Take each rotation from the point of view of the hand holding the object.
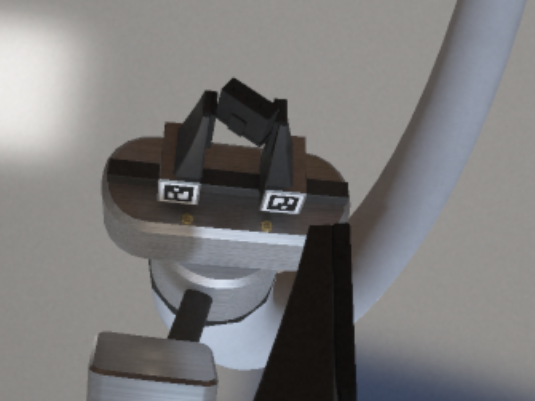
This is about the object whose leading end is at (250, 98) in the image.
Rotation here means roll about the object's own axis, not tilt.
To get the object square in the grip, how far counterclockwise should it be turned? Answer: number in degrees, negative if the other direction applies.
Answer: -32

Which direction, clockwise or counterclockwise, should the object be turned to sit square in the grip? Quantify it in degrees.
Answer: 32 degrees clockwise
